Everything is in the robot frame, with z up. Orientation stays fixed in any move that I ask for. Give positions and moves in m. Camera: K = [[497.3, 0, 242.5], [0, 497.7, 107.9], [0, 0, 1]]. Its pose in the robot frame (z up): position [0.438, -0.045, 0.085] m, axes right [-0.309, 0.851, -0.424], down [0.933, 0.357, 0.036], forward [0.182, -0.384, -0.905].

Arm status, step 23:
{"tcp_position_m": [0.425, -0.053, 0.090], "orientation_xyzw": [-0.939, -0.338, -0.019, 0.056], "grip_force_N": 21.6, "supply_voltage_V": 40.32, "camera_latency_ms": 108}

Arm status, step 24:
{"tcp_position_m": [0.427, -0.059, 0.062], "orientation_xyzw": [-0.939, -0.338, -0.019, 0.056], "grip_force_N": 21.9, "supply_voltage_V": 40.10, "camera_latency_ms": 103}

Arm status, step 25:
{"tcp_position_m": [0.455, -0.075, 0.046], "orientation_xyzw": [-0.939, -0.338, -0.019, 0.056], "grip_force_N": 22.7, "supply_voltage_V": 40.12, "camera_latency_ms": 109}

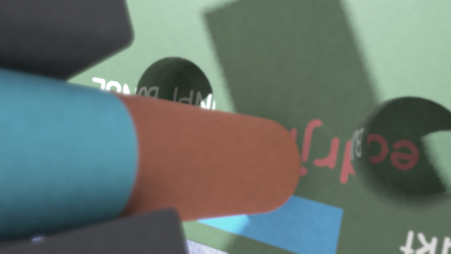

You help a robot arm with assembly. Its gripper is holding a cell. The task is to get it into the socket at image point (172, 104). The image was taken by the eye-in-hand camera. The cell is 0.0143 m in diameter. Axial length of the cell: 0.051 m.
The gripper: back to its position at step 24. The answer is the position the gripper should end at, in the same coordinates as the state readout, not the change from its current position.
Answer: [0.427, -0.059, 0.062]
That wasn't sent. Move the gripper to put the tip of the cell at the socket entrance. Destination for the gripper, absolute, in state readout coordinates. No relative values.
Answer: [0.452, -0.094, 0.044]
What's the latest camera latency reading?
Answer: 109 ms
